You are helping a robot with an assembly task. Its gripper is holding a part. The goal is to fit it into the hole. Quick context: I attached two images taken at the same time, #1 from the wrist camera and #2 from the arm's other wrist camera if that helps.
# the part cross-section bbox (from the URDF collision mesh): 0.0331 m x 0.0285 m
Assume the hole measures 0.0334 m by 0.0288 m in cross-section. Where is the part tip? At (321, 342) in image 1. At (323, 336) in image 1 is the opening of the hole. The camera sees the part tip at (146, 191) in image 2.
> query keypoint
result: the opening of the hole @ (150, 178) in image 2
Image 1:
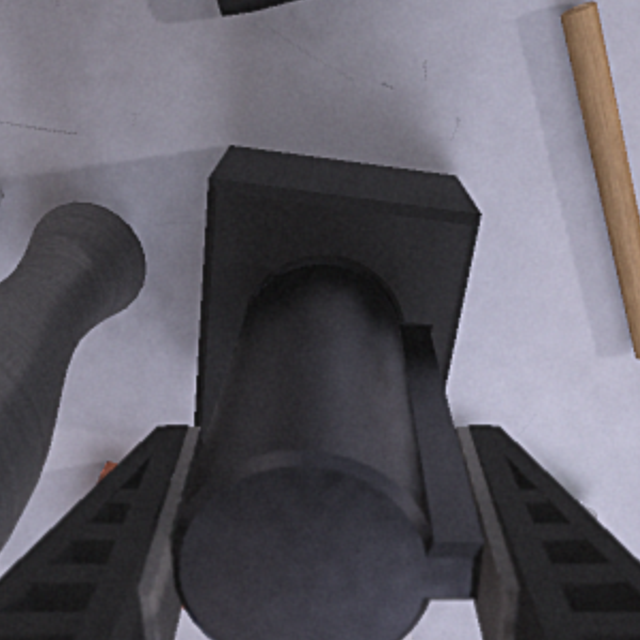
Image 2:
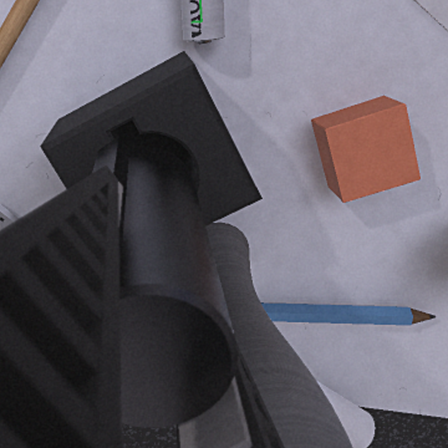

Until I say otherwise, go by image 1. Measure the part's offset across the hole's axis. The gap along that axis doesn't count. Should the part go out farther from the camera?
Yes
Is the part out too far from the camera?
No
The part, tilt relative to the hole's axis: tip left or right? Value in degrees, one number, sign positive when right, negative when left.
1
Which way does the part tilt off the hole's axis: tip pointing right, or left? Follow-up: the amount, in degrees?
1° right
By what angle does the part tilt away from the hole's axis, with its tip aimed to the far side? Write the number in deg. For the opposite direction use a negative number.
1
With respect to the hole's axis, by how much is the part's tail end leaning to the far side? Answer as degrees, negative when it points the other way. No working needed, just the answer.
-1
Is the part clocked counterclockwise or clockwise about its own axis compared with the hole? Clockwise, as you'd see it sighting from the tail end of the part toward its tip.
counterclockwise
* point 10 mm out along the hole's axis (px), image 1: (322, 355)
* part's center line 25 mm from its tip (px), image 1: (317, 396)
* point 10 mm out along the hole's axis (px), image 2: (151, 190)
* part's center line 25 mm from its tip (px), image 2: (147, 229)
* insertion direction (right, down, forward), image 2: [0.02, -0.30, 0.95]
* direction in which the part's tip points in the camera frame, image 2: [0.02, -0.32, 0.95]
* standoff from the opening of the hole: 8.0 mm
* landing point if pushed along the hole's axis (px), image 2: (146, 182)
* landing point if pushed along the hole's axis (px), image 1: (322, 327)
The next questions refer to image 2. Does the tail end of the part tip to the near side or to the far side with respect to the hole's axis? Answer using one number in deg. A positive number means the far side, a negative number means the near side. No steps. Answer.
1
